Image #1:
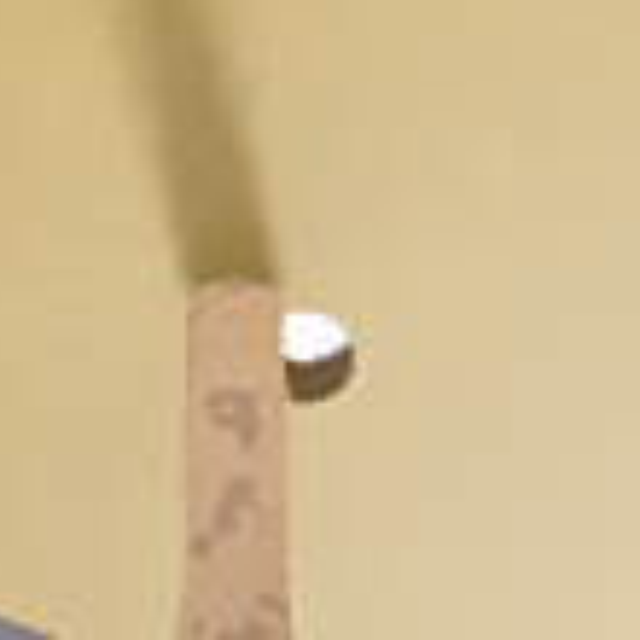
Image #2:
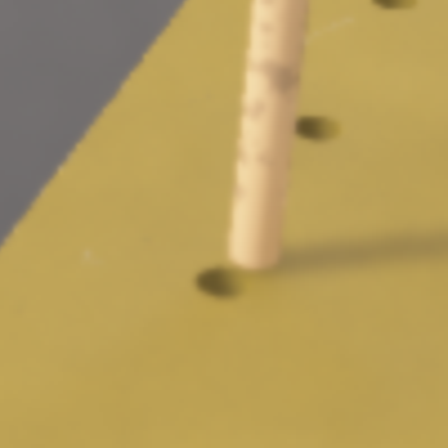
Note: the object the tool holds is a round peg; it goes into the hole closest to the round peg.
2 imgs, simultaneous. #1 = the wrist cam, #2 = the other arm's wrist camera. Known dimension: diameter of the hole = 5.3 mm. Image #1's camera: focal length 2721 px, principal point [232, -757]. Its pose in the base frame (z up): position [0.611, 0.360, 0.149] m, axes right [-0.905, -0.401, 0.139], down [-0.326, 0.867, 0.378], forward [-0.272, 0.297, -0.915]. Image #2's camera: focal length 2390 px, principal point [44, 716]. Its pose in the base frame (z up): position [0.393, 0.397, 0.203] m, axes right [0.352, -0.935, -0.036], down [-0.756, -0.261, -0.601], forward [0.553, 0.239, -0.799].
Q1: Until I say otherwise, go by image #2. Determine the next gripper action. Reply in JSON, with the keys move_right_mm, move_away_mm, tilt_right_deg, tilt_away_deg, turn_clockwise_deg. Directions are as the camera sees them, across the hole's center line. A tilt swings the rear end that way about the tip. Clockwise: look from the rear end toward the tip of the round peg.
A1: {"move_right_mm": -2.7, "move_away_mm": -3.7, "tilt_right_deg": 0, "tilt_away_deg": 2, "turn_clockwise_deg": 0}
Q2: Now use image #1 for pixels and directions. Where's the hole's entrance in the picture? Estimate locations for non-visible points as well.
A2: [301, 359]
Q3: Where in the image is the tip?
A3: [236, 318]
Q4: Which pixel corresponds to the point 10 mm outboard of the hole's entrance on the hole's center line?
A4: [297, 511]
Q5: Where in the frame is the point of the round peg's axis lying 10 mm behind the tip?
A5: [235, 470]
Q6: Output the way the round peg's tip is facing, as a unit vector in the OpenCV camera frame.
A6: [0.00, -0.31, 0.95]
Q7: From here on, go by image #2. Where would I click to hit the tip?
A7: [254, 254]
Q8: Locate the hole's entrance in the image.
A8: [223, 282]
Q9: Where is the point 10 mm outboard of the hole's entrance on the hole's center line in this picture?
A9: [232, 188]
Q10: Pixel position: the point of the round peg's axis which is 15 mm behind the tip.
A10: [269, 113]
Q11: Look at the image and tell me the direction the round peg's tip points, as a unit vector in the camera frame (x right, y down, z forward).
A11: [-0.03, 0.71, 0.70]
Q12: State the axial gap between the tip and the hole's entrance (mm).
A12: 1.1
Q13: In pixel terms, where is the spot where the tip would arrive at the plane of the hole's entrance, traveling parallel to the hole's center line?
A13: [253, 264]
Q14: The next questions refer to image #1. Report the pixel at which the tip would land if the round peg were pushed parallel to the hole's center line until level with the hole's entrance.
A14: [236, 302]
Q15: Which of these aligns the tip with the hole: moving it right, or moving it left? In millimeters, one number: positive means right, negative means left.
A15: 3.3
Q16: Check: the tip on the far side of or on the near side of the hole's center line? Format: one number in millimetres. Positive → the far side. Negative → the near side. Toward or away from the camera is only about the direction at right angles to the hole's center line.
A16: -3.2
